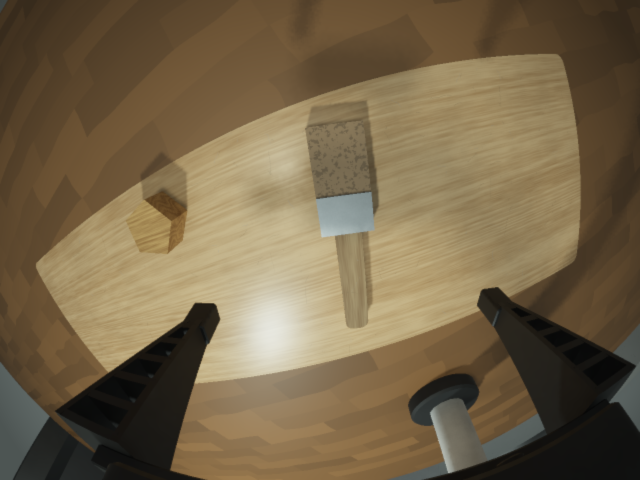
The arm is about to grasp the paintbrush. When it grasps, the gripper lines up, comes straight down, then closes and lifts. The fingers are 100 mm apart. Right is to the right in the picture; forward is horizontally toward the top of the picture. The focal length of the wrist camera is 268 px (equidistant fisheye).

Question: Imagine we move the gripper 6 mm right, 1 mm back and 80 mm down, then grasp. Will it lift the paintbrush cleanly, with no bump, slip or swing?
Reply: No

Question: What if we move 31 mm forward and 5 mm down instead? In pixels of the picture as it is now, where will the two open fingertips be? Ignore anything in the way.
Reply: [209, 227] and [489, 217]

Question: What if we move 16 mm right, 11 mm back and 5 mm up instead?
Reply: [261, 344] and [505, 321]

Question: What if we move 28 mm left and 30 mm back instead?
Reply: [178, 357] and [401, 359]

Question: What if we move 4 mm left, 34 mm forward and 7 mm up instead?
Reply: [183, 234] and [502, 221]

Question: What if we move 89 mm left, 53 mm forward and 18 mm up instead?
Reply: [11, 203] and [201, 156]

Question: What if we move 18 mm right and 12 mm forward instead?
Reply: [261, 286] and [518, 268]

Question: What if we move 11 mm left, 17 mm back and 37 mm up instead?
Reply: [171, 414] and [481, 404]

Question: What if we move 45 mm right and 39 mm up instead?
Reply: [349, 408] and [603, 338]
